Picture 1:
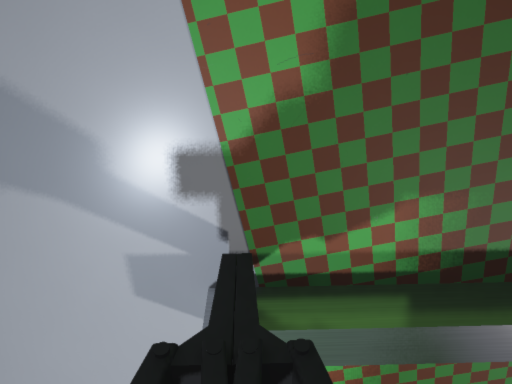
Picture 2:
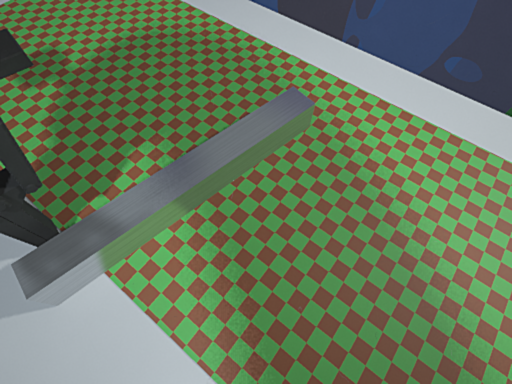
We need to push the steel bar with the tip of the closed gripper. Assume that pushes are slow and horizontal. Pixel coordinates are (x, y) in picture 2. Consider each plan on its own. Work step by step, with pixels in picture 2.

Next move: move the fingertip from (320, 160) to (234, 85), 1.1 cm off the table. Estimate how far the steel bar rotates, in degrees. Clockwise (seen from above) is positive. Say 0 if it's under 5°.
Center of mass: (191, 181)
Looking along the push, its line passes 7.9 cm right of the center of mass.
Pushing on the right turns it counterclockwise.
Answer: -32

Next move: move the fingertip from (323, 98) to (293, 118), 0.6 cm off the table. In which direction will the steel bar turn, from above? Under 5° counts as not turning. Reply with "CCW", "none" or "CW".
Center of mass: (191, 181)
The line of the push goes through the center of mass.
That leaves almost no lever to turn it.
Answer: none
